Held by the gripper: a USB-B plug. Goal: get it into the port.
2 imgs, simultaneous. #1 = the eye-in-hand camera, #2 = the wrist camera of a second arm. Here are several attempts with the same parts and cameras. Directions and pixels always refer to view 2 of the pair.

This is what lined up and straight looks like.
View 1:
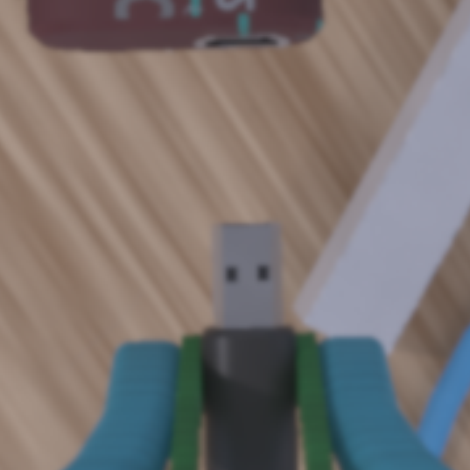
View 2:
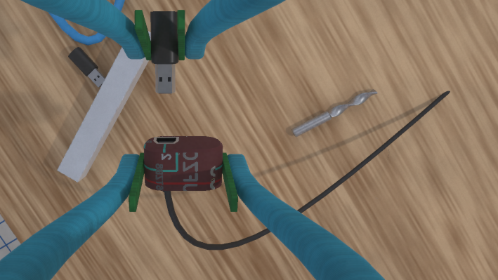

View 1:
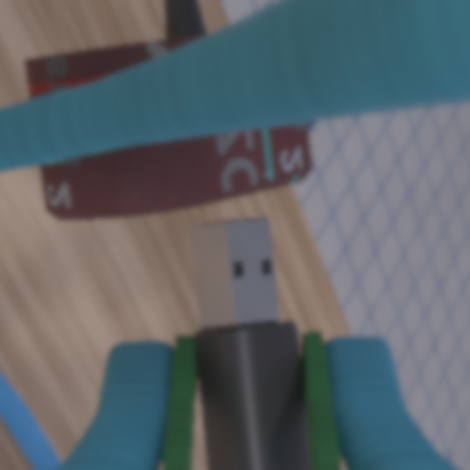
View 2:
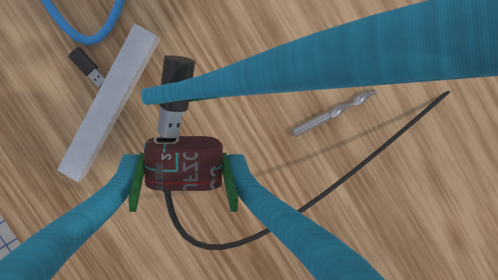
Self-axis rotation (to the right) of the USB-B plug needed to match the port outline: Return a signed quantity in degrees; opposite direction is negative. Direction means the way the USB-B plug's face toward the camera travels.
-25.2
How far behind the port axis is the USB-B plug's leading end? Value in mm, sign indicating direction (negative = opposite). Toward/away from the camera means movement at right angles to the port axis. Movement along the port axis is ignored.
-4.7
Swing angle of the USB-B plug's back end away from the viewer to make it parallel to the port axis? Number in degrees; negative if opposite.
5.6
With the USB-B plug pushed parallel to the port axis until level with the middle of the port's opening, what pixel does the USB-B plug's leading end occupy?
[169, 143]

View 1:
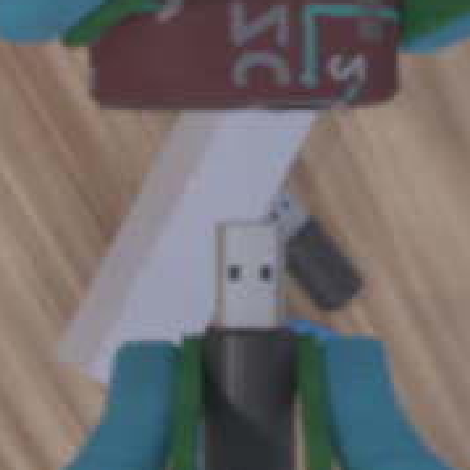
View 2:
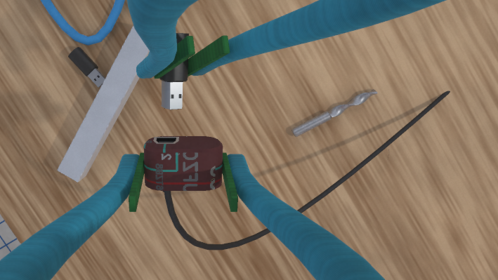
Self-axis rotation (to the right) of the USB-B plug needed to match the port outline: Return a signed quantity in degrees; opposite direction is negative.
-23.3
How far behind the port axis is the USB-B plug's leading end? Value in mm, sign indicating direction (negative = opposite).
7.1
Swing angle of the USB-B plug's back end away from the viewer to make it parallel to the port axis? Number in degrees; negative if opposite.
-0.1
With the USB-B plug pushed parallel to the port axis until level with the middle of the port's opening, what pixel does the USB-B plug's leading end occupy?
[173, 135]

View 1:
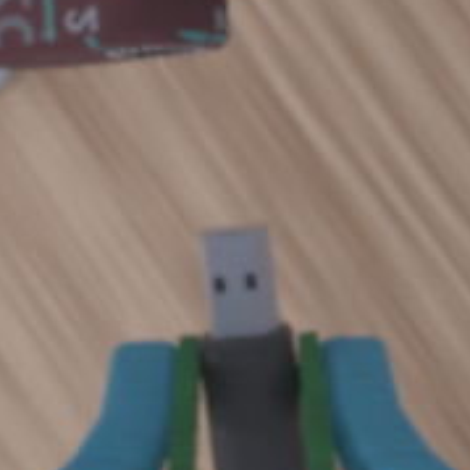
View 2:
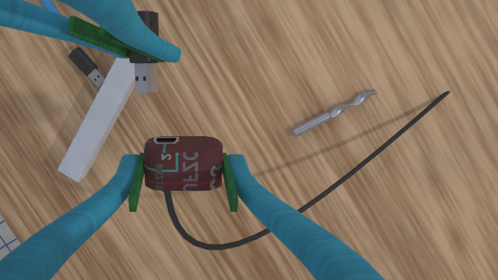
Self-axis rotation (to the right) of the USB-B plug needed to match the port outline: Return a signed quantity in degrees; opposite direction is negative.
24.9
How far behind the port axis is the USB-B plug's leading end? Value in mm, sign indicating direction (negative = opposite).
1.7
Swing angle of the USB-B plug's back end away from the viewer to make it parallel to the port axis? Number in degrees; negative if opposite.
-6.0
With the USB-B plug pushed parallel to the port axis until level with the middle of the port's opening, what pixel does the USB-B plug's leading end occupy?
[147, 139]
